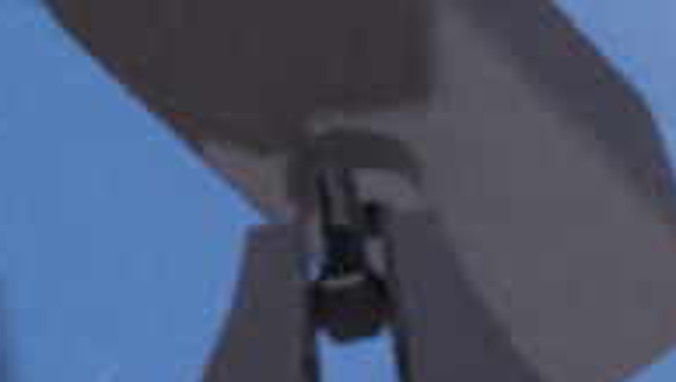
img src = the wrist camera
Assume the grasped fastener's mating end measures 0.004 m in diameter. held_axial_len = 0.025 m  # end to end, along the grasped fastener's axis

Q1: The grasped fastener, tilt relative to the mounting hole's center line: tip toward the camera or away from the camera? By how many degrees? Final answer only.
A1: away, 4°

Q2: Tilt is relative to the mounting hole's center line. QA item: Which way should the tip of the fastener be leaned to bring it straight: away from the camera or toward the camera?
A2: The tip should be leaned 4° toward the camera.

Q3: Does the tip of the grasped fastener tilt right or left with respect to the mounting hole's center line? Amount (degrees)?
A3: left, 2°

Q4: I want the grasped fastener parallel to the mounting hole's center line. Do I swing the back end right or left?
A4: left

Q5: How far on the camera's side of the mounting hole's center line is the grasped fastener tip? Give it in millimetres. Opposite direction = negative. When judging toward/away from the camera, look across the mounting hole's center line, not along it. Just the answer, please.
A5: 7.5

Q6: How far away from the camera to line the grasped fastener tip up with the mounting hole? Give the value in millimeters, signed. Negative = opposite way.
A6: 7.5

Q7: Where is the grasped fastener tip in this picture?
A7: [337, 181]

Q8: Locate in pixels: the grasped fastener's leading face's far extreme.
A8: [338, 200]

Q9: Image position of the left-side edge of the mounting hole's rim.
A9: [347, 221]

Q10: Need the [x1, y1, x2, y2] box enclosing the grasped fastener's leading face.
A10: [316, 162, 358, 200]

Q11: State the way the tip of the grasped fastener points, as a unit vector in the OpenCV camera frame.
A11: [-0.02, -0.37, 0.93]

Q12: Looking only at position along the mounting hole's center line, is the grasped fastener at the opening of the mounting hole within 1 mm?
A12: no

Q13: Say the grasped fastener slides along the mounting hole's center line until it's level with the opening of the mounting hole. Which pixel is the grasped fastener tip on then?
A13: [336, 156]

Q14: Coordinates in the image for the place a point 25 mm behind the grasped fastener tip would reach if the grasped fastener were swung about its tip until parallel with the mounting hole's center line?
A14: [341, 330]
